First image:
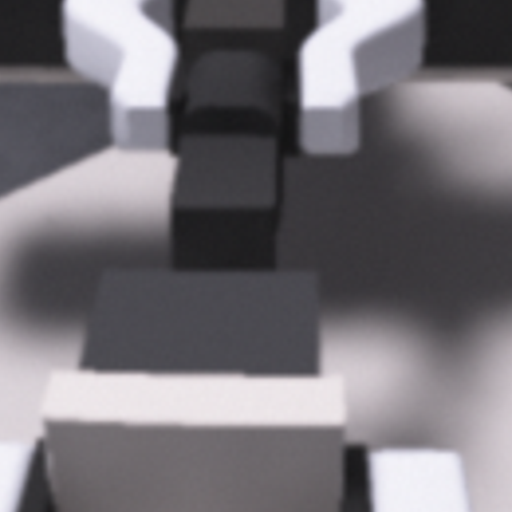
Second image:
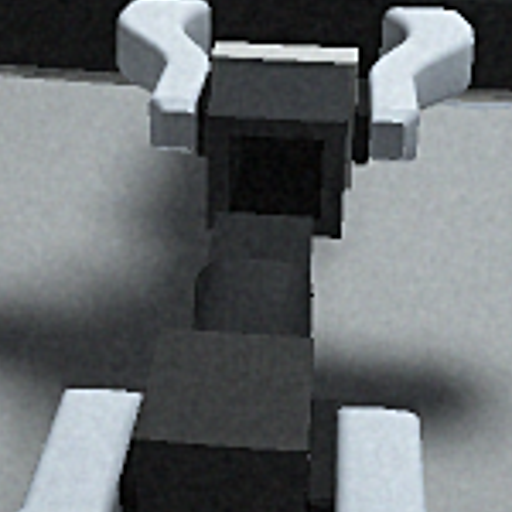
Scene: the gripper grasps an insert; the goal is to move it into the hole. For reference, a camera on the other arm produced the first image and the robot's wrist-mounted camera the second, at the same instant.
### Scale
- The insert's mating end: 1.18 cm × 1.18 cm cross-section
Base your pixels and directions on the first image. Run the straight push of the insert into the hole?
Yes. It's lined up and straight, so guide it straight in.
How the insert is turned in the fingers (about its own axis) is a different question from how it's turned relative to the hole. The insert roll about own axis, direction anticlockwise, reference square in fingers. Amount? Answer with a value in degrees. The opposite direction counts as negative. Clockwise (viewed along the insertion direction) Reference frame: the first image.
0.0
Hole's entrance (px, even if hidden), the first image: (212, 353)
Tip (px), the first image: (222, 249)
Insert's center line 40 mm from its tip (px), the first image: (236, 103)
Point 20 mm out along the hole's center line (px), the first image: (222, 247)
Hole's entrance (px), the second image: (275, 178)
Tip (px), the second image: (264, 252)
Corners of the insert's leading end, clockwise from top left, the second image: (220, 212), (310, 217), (307, 290), (220, 284)
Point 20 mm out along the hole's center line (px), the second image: (264, 254)
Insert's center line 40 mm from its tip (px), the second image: (232, 479)
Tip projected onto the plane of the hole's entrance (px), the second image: (275, 178)
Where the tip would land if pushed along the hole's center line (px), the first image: (212, 353)
